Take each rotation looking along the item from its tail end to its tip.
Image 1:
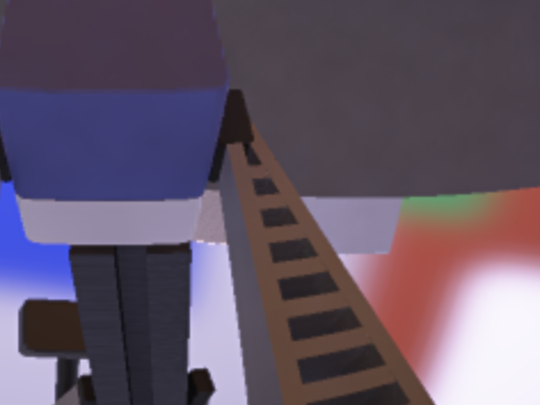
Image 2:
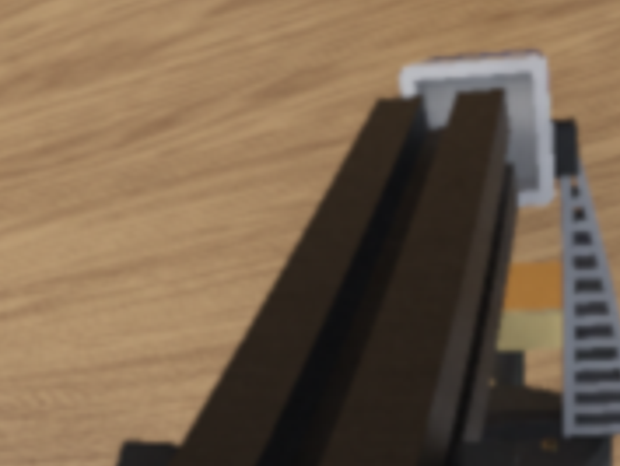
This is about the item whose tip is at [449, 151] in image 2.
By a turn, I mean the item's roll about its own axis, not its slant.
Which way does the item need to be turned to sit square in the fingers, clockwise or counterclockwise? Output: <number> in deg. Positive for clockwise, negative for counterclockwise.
12
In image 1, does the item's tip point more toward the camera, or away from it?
Toward
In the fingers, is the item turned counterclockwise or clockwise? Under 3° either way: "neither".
Counterclockwise
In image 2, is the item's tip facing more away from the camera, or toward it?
Away
